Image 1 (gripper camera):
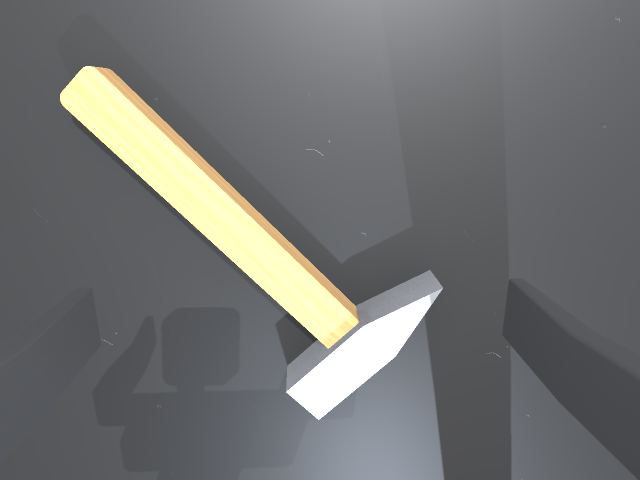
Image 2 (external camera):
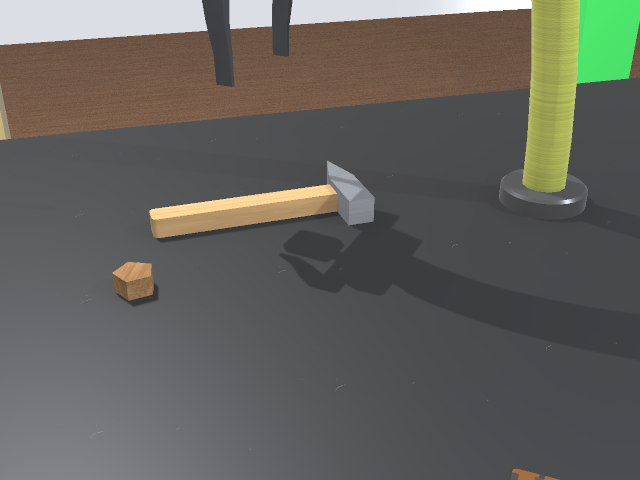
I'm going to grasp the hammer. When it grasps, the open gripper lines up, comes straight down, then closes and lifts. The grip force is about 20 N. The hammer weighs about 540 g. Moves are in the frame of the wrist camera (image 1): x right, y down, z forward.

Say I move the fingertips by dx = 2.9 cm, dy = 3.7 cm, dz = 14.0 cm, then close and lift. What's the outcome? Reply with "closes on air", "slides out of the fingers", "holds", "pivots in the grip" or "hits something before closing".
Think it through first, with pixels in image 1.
Open fingertips: [267, 341] and [459, 336]
Their height above the table: 2.3 cm
Way in: clear.
The fingers overlap it by 0.4 cm from their tips.
Width at the pads: 4.7 cm
Once gripped, the pads press on it about 10° from head-on.
Weight: about 540 g
Center of mass: [341, 335], 1.8 cm horizontally from the middle of where it's gripped
The pads can hold that.
Answer: holds

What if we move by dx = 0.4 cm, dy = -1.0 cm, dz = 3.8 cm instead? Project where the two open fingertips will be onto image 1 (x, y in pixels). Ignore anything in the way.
[160, 270] and [473, 264]

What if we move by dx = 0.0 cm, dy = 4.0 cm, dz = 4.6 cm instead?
[157, 407] and [456, 398]
